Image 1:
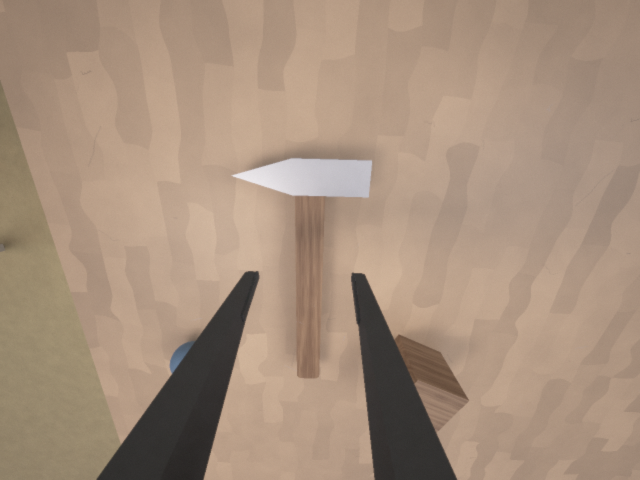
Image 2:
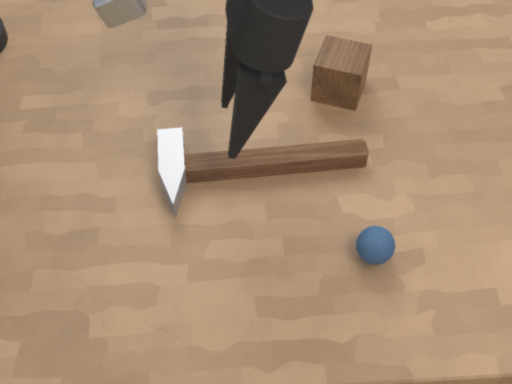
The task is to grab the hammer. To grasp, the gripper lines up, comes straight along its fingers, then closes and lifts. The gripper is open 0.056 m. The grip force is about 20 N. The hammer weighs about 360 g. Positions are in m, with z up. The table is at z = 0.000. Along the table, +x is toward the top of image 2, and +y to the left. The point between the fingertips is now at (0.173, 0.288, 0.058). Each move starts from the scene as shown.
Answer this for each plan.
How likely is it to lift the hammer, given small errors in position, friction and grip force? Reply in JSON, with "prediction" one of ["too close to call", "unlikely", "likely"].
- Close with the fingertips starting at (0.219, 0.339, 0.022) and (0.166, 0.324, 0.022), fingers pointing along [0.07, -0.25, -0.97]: {"prediction": "unlikely"}
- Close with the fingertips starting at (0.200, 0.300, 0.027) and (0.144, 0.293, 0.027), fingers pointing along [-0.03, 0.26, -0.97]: {"prediction": "unlikely"}
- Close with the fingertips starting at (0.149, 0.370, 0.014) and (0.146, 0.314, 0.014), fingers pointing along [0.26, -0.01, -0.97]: {"prediction": "likely"}
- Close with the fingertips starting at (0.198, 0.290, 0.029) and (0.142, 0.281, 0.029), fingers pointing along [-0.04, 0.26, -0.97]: {"prediction": "unlikely"}
